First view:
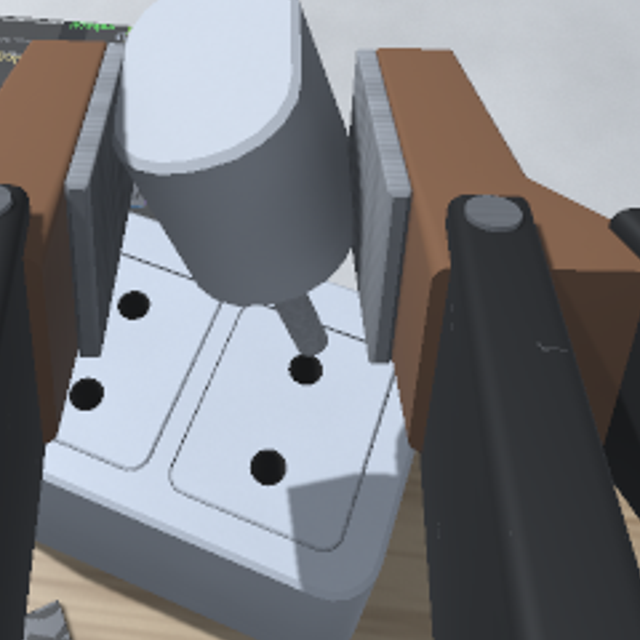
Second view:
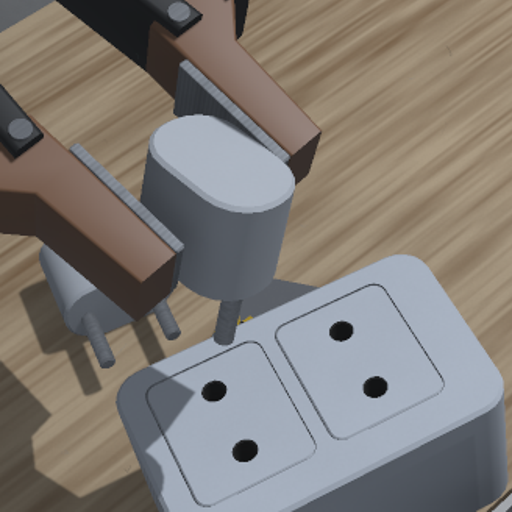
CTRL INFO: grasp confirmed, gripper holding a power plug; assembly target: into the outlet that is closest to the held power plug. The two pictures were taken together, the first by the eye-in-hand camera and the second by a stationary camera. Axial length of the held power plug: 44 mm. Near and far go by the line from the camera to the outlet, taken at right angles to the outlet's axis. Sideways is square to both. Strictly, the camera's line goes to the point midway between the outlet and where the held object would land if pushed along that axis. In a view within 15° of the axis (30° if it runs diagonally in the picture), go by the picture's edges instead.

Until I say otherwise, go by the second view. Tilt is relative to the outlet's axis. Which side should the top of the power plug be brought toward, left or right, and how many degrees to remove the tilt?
Left, 19.4°

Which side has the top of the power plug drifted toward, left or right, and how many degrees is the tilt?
Right, 19.4°

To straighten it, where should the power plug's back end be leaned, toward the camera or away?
It should be leaned toward the camera.

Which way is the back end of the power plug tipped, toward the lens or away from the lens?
Away from the lens

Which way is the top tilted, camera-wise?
Away from the camera.

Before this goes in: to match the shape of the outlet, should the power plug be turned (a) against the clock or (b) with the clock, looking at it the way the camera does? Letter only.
b

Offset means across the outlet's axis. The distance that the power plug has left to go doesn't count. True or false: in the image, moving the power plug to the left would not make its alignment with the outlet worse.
False

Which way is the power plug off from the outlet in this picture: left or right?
left

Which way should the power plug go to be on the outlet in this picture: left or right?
right

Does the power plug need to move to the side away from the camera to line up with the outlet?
Yes

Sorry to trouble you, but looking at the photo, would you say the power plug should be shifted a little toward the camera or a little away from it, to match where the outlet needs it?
away

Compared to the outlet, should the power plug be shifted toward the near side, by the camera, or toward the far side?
Toward the far side, 0.7 mm.
